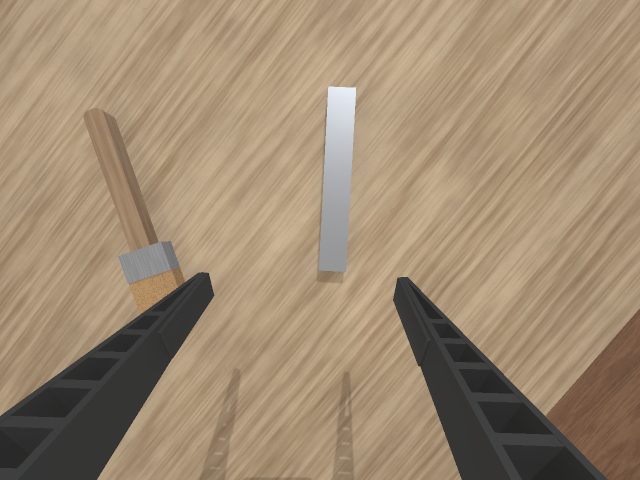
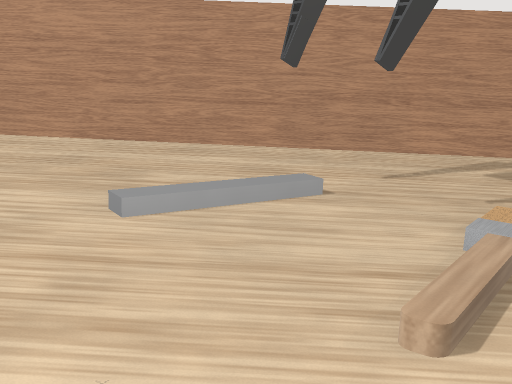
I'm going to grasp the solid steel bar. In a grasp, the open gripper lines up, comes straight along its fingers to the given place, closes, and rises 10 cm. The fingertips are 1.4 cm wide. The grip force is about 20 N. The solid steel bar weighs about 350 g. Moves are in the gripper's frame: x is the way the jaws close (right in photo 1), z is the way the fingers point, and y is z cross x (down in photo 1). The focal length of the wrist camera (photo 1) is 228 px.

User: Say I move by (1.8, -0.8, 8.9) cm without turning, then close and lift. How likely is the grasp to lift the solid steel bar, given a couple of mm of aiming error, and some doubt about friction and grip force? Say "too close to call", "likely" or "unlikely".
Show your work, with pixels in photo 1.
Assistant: Open fingertips: (279, 211) and (389, 213)
Their height above the table: 1.9 cm
Way in: clear.
Between the pads: nothing. They close 0.4 cm short of it.
Answer: unlikely

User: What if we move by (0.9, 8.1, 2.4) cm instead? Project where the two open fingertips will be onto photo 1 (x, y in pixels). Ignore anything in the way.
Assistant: (258, 351) and (380, 354)

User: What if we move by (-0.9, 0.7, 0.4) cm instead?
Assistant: (201, 290) and (374, 294)

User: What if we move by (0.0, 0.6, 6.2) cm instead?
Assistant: (250, 239) and (371, 242)

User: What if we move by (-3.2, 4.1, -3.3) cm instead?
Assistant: (128, 398) and (329, 405)

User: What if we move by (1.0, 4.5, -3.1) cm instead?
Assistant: (223, 402) and (420, 409)

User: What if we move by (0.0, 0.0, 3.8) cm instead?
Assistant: (238, 248) and (379, 251)

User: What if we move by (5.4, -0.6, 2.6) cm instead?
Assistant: (320, 251) and (477, 254)
